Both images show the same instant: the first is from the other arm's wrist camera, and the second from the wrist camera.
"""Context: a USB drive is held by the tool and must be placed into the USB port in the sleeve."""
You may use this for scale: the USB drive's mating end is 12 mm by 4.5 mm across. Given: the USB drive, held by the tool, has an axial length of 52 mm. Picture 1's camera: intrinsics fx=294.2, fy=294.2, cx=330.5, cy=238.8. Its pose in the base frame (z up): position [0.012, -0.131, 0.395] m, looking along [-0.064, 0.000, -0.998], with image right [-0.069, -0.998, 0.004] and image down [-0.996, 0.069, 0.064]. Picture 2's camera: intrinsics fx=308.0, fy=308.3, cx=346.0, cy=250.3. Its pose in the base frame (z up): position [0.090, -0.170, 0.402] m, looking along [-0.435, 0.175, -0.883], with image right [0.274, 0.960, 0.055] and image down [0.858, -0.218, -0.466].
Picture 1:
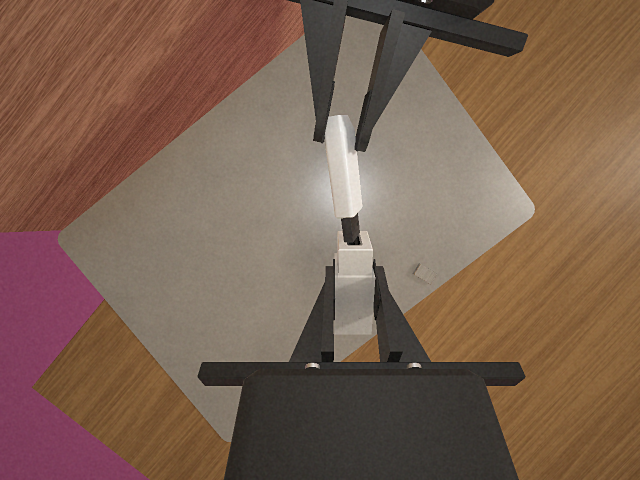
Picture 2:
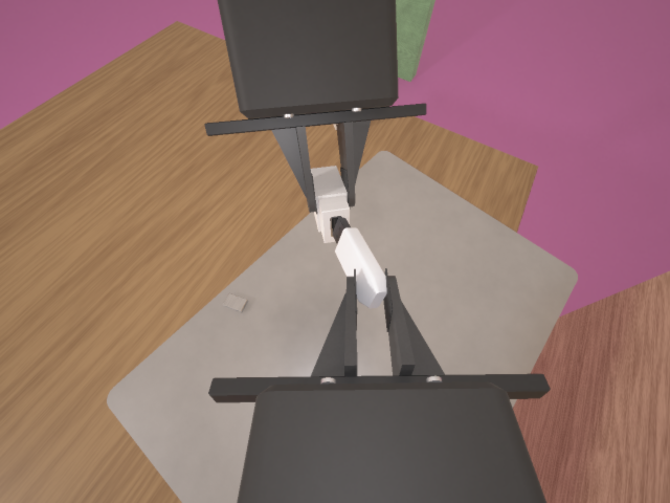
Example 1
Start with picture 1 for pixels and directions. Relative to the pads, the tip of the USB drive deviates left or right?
right
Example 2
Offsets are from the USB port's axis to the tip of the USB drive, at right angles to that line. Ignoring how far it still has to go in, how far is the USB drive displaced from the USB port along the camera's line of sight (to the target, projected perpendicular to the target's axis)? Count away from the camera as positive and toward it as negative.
-1.6 mm
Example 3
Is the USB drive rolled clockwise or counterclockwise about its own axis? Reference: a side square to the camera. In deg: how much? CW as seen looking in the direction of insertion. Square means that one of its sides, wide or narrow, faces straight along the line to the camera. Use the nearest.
clockwise, 18°
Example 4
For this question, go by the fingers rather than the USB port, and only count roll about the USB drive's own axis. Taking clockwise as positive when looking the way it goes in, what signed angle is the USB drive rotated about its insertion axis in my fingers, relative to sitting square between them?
20°
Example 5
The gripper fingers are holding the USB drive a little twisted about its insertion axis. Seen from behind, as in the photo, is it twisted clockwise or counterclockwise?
Clockwise
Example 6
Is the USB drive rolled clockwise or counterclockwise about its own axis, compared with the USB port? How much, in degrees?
clockwise, 20°
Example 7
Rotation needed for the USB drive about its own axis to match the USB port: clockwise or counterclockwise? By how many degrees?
counterclockwise, 20°
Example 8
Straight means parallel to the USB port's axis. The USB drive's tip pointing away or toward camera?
toward
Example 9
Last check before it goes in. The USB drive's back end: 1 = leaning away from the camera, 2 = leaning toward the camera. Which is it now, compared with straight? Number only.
1
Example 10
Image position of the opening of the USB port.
[353, 239]
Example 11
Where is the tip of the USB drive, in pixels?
[352, 237]
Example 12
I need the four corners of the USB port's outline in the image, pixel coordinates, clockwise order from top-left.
[347, 234], [358, 234], [360, 244], [349, 244]
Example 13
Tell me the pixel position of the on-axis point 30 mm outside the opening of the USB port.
[356, 175]
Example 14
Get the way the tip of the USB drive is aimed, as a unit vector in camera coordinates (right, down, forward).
[0.14, 0.93, 0.34]
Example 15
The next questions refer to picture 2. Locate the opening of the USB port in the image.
[336, 226]
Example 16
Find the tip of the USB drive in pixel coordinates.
[338, 226]
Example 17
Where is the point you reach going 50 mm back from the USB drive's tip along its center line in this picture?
[375, 295]
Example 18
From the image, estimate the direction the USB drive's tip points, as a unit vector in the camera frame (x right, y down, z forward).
[-0.35, -0.67, 0.65]
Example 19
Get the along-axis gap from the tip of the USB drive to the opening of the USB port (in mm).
1.6 mm
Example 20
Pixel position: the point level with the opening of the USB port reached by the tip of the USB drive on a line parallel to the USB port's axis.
[338, 224]
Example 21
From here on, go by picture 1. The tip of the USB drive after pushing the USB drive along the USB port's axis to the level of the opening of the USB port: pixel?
[352, 240]
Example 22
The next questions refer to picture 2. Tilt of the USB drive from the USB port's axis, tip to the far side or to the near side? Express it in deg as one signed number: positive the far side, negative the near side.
-4
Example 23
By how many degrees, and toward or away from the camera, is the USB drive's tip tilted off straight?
4 degrees, toward the camera.
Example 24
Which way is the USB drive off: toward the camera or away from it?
Toward the camera, 1.3 mm.
